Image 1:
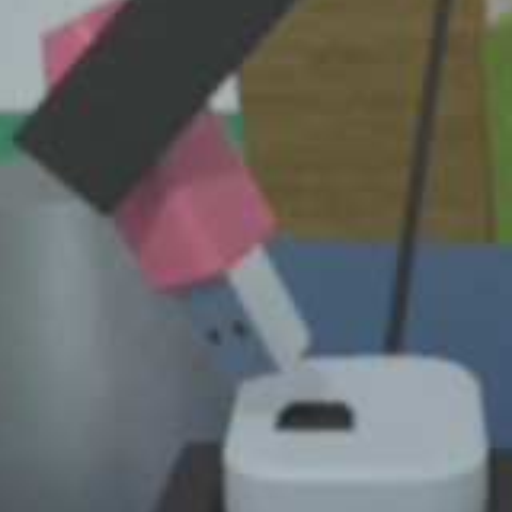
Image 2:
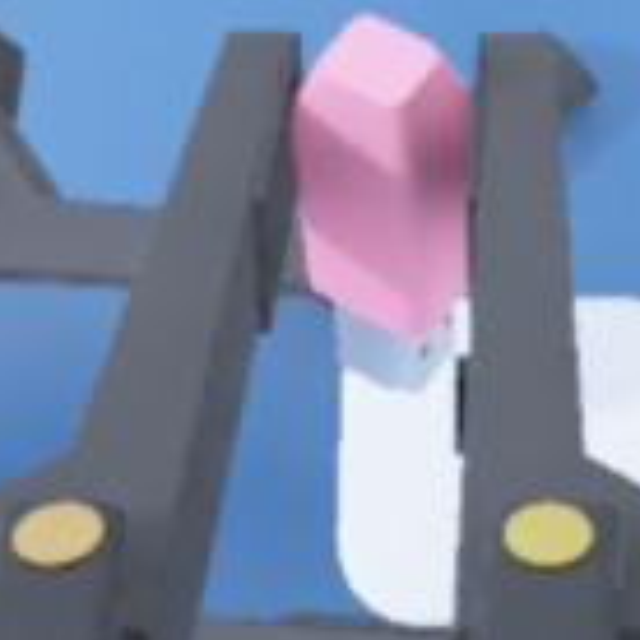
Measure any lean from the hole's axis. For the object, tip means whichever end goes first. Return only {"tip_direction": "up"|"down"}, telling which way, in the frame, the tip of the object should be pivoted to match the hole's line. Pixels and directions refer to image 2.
{"tip_direction": "up"}
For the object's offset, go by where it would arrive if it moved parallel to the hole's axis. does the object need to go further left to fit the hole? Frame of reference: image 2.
no
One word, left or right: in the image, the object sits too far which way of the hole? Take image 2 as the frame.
left
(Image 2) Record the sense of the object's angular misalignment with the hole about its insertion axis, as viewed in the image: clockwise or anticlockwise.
clockwise
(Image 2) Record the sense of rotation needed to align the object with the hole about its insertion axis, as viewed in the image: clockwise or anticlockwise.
anticlockwise
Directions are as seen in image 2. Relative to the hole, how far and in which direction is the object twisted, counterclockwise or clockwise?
It's twisted 31° clockwise.
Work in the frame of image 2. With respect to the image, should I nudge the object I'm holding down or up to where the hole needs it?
down
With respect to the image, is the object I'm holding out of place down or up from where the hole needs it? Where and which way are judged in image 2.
up
